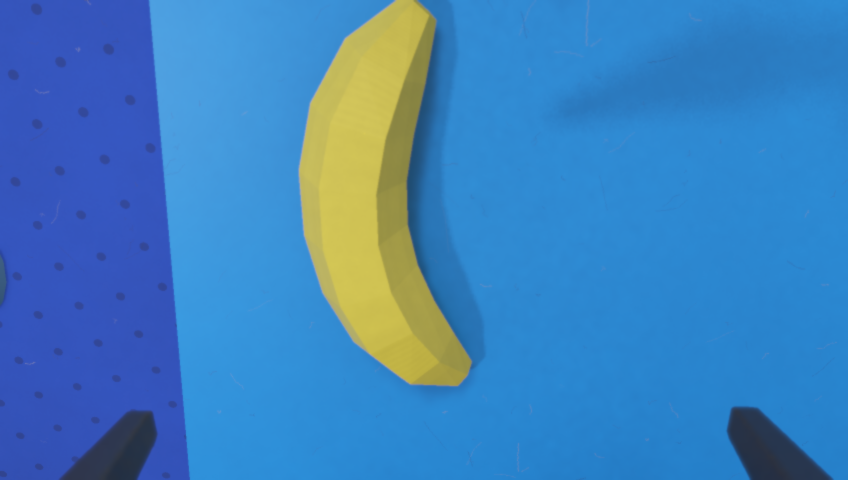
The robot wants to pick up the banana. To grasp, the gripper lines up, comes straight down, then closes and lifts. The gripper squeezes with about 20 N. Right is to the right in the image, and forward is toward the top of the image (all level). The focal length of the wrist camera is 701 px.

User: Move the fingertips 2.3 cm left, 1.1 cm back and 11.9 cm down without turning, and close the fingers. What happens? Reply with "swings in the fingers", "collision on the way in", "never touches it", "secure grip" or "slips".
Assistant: secure grip

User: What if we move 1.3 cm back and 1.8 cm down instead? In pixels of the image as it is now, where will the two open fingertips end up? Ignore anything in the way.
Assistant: (197, 420) and (687, 417)
